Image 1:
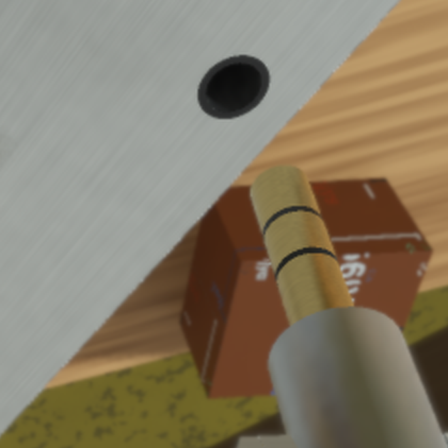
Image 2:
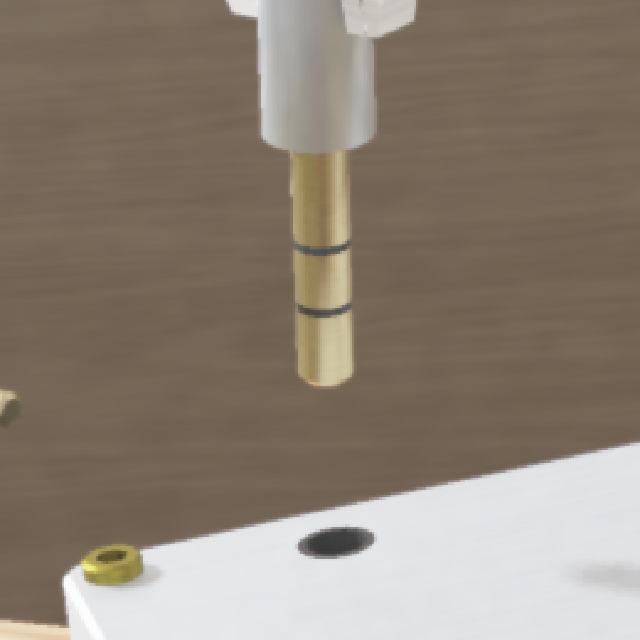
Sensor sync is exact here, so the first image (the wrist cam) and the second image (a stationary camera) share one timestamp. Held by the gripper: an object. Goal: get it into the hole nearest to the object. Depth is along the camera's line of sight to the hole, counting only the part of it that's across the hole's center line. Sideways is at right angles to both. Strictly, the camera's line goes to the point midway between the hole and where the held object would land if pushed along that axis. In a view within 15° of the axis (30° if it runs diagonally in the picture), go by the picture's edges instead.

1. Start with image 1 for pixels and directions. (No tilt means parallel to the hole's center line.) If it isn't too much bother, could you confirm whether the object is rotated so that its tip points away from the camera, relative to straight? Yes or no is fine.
Yes
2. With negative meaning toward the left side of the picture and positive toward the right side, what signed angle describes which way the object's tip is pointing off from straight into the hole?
+5°
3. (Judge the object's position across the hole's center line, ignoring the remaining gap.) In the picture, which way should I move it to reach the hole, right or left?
right
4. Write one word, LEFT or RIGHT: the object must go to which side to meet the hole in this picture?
RIGHT
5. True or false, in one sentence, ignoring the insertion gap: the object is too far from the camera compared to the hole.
True, it is too far from the camera.
